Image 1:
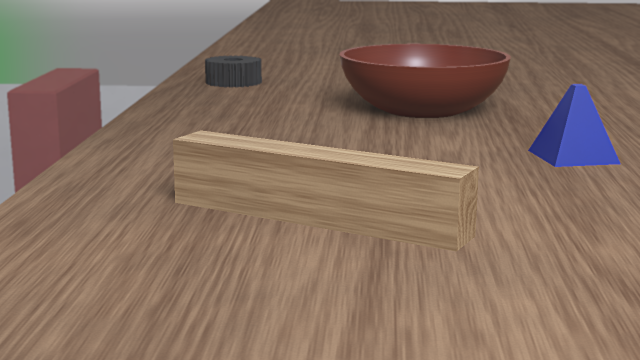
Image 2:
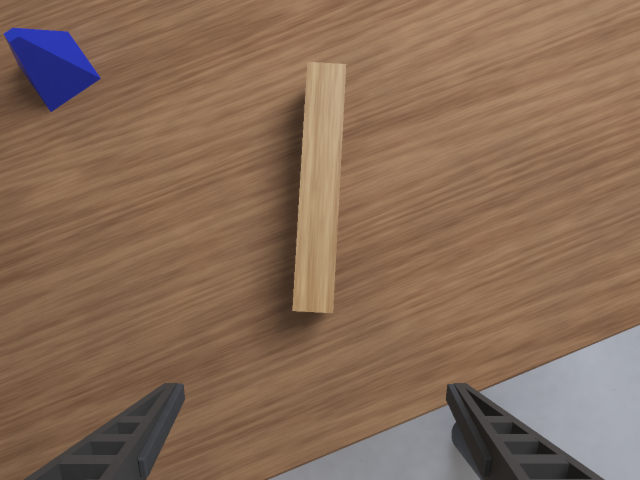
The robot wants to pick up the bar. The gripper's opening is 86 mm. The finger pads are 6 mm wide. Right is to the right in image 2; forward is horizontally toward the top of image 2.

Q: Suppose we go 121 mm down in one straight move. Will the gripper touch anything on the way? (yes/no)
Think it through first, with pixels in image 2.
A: Path of the gripper's tip: [315, 391] to [316, 331]
Height above the table: 116 mm to -5 mm
After 115 mm, a finger hits the table at [242, 337].
Answer: yes
